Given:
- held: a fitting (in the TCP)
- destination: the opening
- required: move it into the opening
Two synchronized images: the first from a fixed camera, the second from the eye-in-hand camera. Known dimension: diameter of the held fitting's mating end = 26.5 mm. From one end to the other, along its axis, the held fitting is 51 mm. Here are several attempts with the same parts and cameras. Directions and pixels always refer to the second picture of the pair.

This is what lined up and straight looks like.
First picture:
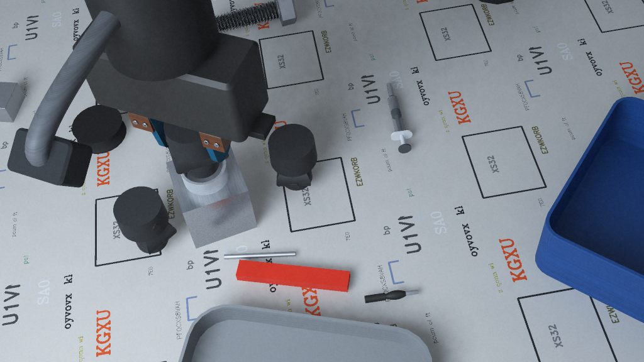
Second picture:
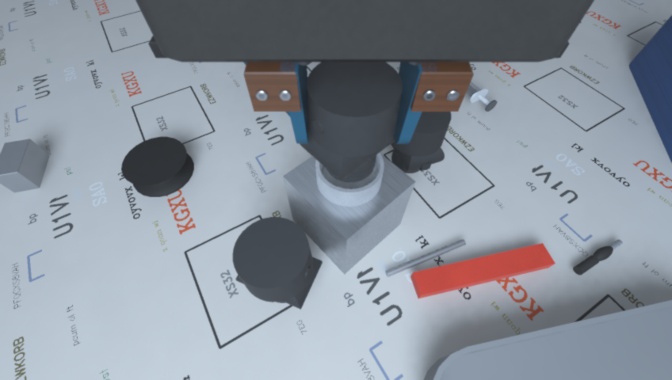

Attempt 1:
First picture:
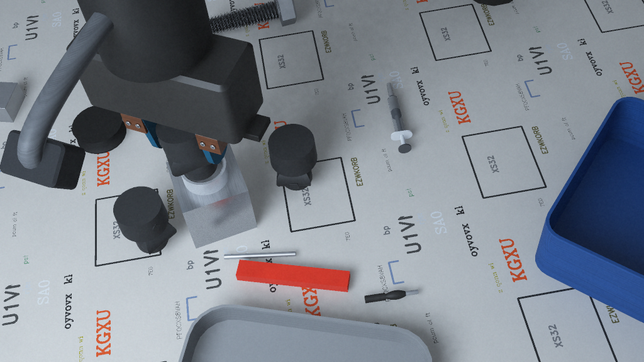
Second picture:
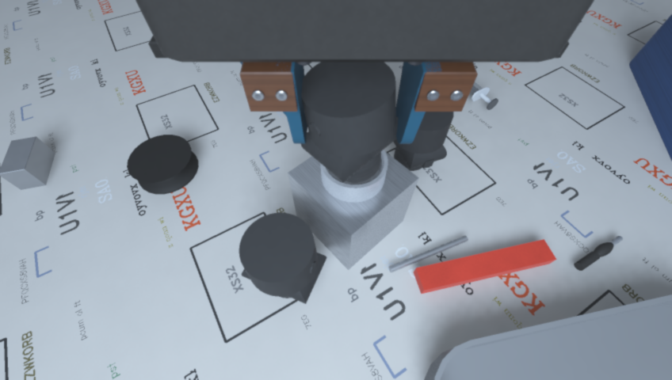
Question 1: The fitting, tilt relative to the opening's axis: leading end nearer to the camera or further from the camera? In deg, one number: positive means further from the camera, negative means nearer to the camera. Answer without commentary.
0.6
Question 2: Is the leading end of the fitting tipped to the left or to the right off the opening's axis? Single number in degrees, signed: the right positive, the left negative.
6.6
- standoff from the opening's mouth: 1.6 mm

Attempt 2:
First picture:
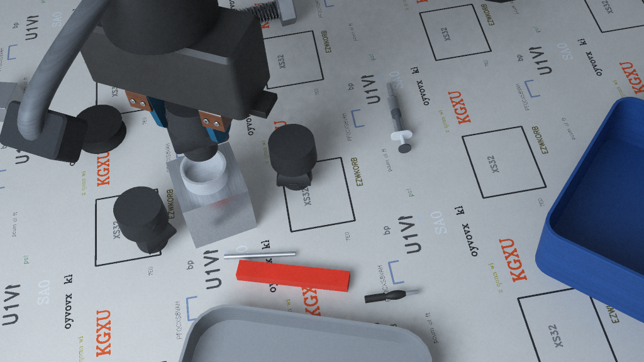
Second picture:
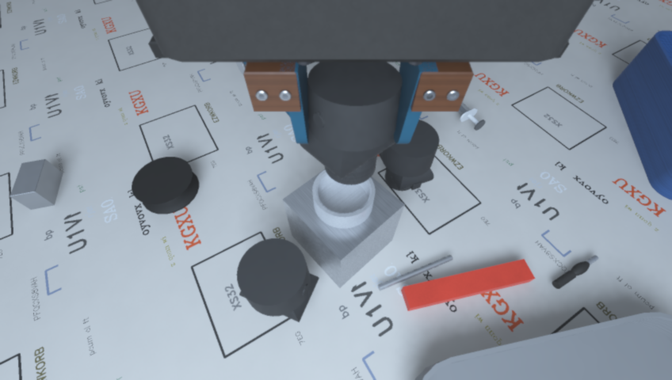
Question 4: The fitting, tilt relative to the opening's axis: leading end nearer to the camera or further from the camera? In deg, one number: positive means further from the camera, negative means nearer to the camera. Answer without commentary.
-6.8
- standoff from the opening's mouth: 21.4 mm

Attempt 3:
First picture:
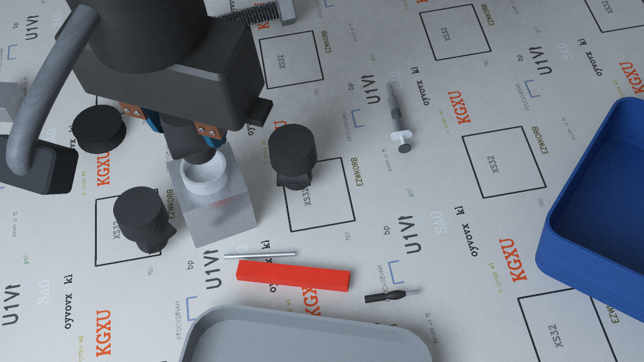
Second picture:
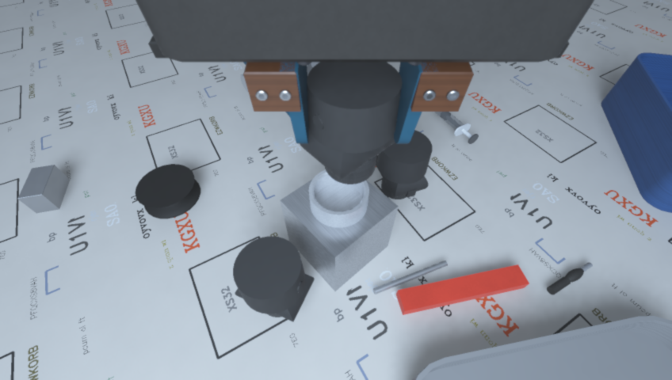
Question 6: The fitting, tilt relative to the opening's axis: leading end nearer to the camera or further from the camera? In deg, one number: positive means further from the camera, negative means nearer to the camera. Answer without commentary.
0.0
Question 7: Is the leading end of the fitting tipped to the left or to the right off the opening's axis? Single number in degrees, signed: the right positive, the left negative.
0.0
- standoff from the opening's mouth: 27.1 mm
